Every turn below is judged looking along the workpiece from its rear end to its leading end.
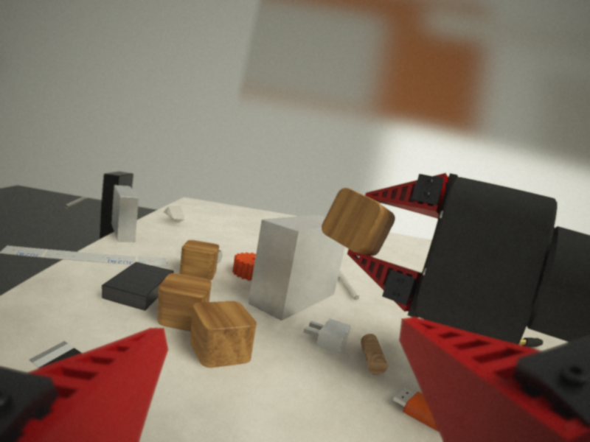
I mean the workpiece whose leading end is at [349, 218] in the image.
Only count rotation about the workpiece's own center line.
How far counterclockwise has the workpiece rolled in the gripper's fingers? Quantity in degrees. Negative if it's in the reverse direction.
11
